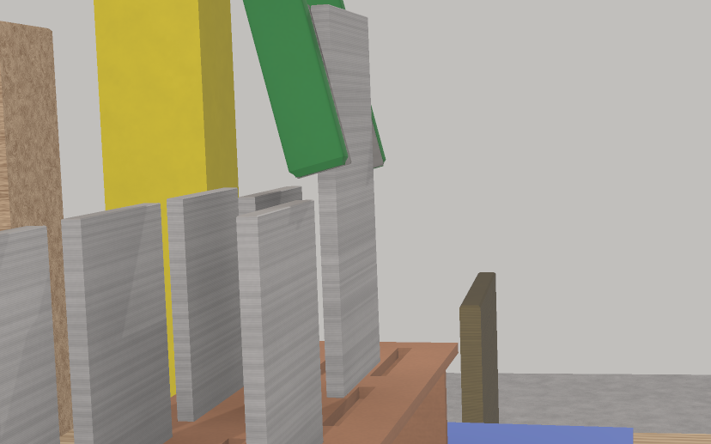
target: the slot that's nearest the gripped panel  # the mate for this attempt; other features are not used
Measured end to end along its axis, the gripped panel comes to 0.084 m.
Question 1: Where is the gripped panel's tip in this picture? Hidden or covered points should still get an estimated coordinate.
[355, 378]
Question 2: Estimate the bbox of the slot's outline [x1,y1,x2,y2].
[319, 386, 375, 426]
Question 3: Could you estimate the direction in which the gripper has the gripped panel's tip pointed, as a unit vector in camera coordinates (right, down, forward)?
[0.04, 0.99, 0.11]
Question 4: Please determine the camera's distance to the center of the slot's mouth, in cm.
28.2 cm
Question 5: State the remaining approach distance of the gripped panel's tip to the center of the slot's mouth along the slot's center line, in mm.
6.5 mm
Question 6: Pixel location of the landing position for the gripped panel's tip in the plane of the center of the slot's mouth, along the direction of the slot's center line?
[356, 406]
